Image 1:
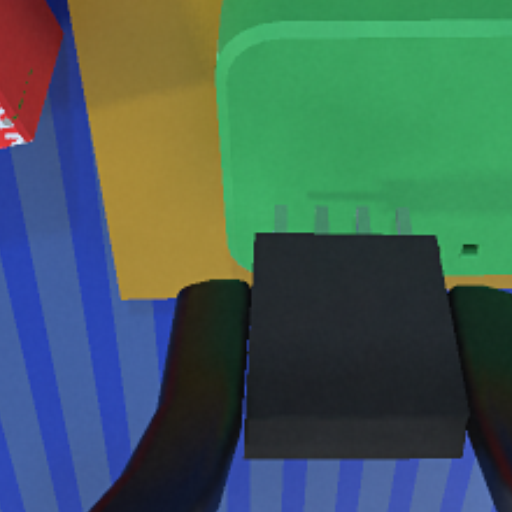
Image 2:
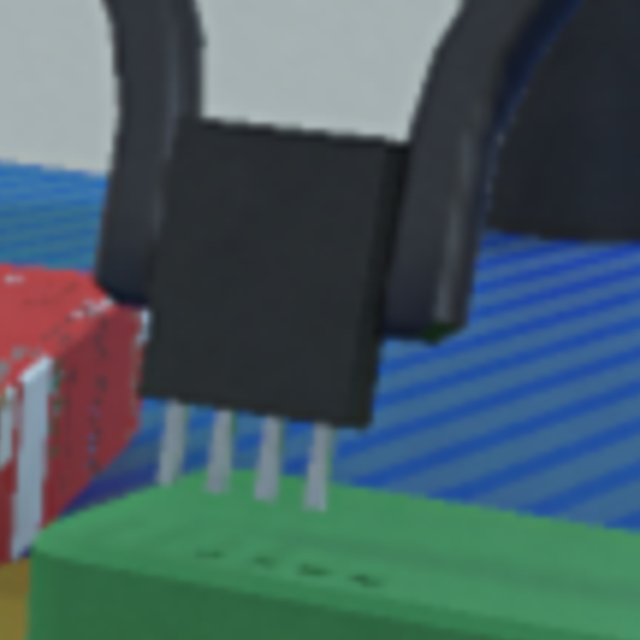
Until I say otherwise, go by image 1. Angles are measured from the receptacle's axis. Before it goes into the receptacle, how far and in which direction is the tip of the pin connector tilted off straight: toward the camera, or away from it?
9° away from the camera
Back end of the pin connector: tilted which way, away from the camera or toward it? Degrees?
Toward the camera, 9°
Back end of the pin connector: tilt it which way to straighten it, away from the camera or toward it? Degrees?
Away from the camera, 9°
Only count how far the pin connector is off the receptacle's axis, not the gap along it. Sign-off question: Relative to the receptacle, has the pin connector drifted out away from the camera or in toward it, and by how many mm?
In toward the camera, 13 mm
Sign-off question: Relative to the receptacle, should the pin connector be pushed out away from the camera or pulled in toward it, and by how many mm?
Out away from the camera, 13 mm
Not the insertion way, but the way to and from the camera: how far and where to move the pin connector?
13 mm farther from the camera
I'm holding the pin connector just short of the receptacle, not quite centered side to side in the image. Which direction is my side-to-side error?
Leftward.
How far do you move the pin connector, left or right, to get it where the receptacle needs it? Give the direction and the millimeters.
9 mm right
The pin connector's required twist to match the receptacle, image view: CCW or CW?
CCW
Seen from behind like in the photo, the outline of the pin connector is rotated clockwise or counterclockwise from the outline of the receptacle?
clockwise
